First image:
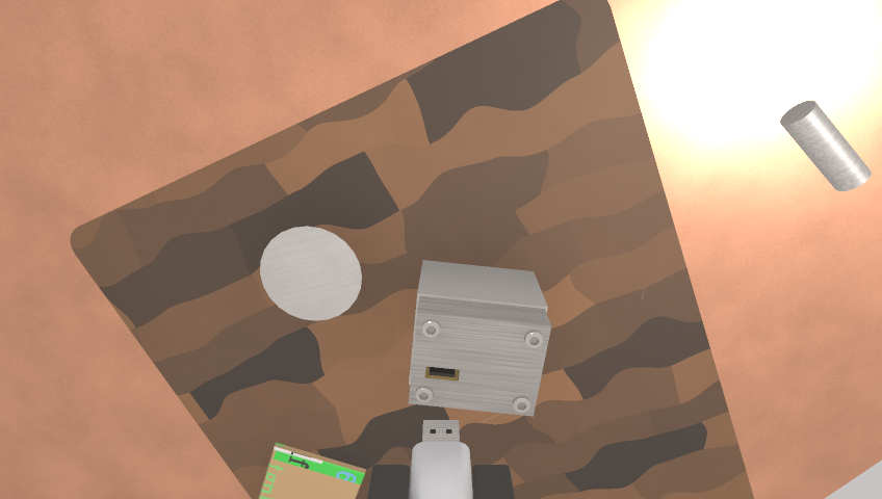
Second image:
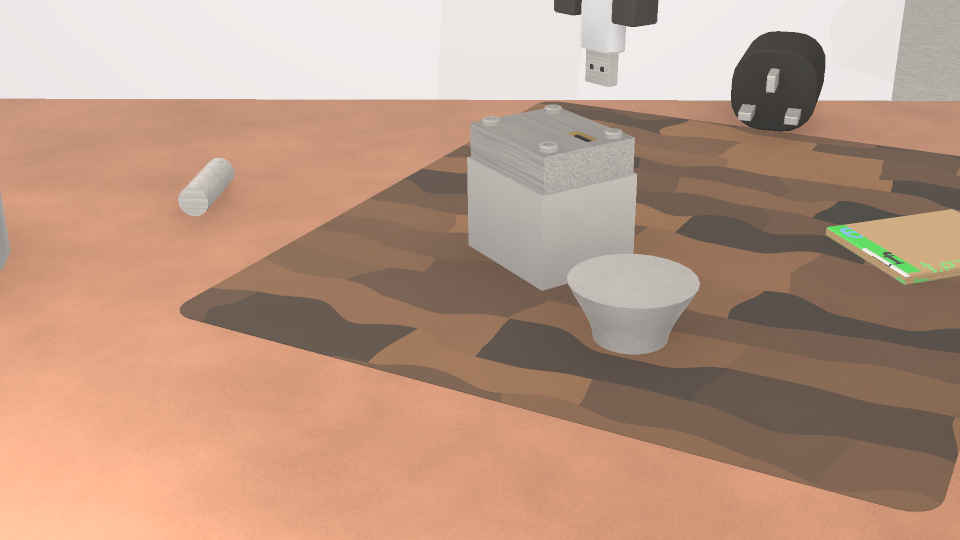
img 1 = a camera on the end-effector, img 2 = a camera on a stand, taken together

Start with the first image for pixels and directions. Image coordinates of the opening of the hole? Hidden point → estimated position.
(442, 373)
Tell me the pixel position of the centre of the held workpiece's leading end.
(440, 424)
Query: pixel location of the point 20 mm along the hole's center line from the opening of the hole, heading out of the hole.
(440, 408)
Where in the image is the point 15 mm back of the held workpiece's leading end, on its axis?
(440, 458)
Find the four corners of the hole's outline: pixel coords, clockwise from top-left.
(426, 366), (459, 369), (458, 381), (424, 377)
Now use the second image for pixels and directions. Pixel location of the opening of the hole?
(582, 136)
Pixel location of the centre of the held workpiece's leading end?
(600, 83)
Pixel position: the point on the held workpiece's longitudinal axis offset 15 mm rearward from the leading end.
(602, 40)
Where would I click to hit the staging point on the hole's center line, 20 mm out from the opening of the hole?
(583, 81)
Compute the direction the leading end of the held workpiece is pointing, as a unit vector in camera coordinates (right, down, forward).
[0.00, 0.93, 0.37]
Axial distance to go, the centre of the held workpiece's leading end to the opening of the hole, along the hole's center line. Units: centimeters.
1.8 cm
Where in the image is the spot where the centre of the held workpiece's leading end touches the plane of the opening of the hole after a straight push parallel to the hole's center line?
(599, 132)
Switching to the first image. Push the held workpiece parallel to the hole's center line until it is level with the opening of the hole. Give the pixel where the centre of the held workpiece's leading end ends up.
(442, 392)
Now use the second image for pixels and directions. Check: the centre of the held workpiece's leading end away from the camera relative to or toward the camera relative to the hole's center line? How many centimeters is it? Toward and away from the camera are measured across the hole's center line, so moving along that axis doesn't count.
0.6 cm away
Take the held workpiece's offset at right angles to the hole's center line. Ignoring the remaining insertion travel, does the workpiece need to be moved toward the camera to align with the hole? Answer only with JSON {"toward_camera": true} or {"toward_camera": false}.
{"toward_camera": true}
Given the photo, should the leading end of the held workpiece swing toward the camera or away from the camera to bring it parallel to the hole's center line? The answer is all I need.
away
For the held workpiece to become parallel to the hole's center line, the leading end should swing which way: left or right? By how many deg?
0.4° right
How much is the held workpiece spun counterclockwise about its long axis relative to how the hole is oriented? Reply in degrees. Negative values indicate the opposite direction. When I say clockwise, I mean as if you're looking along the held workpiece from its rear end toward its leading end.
5.8
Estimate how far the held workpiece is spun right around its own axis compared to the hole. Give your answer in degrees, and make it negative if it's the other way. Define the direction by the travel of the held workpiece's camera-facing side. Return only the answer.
5.8
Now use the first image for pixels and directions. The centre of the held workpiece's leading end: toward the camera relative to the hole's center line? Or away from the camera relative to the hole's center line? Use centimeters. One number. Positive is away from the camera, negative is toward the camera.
0.8
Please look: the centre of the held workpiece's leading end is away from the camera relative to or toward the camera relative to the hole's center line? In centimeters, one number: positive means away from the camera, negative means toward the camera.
0.8
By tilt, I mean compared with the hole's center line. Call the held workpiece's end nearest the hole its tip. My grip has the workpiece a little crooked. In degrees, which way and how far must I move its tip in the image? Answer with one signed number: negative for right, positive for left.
-1.5°
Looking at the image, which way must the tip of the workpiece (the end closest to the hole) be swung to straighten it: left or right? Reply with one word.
right
